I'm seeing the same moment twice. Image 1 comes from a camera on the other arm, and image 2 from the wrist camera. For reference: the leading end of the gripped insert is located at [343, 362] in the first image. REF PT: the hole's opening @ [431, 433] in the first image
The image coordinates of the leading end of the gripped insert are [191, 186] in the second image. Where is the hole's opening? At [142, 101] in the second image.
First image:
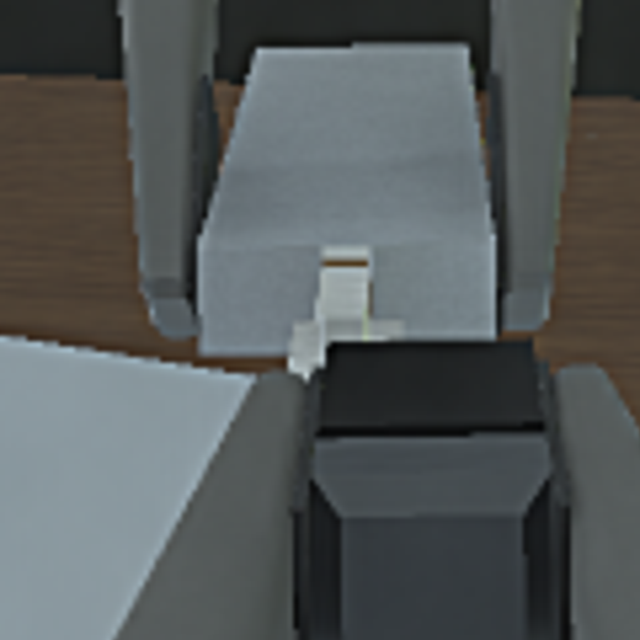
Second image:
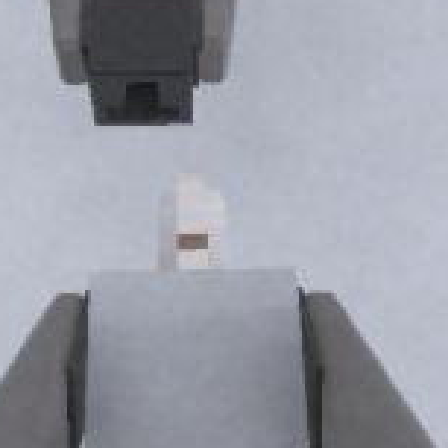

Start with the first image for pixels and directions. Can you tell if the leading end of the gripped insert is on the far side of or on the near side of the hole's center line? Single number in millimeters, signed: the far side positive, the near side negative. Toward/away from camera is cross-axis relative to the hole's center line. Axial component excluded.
0
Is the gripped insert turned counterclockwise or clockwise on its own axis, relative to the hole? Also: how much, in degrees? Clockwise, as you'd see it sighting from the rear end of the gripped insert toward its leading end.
0°
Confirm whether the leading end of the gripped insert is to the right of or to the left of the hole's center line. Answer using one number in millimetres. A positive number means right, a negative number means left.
-7
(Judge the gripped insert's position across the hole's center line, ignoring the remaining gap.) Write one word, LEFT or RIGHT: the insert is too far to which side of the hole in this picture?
LEFT
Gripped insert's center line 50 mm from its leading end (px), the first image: [356, 174]
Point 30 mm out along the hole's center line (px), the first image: [429, 288]
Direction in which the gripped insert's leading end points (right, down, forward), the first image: [0.04, 0.15, -0.99]
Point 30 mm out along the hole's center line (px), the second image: [137, 301]
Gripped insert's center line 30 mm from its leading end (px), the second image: [195, 409]
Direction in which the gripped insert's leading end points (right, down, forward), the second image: [-0.02, -0.82, 0.57]
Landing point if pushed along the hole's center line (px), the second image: [190, 101]
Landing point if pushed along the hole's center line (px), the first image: [335, 435]
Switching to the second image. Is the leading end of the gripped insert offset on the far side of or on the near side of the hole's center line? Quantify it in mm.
0 mm
